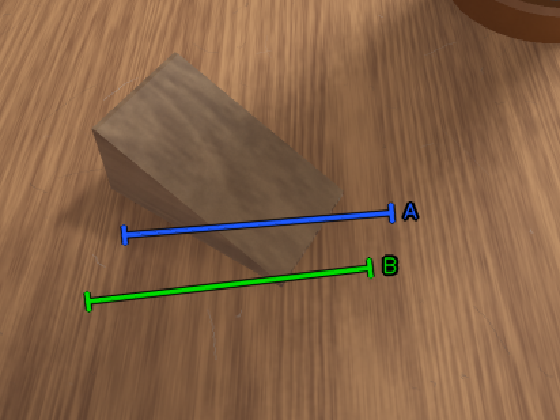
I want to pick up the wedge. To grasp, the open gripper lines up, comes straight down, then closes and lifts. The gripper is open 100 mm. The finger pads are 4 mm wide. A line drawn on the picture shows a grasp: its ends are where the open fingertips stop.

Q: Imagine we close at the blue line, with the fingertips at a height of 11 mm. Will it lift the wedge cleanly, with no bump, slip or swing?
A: No.
